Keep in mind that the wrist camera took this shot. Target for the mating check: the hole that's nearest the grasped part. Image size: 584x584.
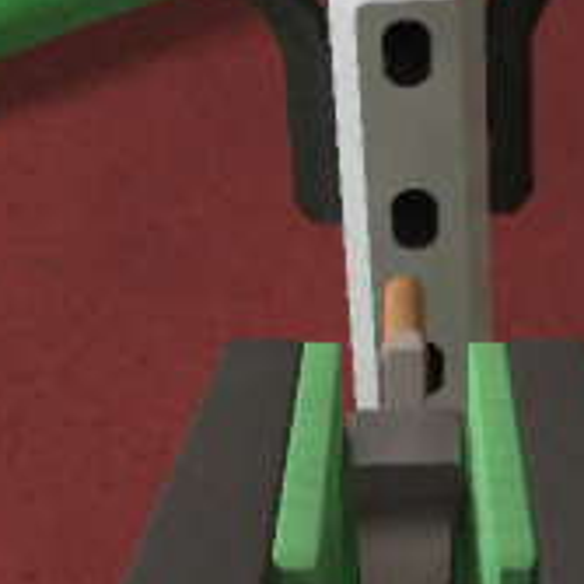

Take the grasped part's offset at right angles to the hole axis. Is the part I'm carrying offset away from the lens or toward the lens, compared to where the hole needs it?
It's offset away from the lens.
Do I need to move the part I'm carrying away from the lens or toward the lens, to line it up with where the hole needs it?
I need to move it toward the lens.
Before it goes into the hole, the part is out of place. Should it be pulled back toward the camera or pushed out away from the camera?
Pulled back
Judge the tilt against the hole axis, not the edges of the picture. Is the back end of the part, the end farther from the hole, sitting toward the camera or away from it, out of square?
Toward the camera
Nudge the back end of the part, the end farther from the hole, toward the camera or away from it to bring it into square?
Away from it
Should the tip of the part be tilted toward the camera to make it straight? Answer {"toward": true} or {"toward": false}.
{"toward": true}
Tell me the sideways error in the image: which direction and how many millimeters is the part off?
Left, 1 mm
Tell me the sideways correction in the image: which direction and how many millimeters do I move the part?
Right, 1 mm
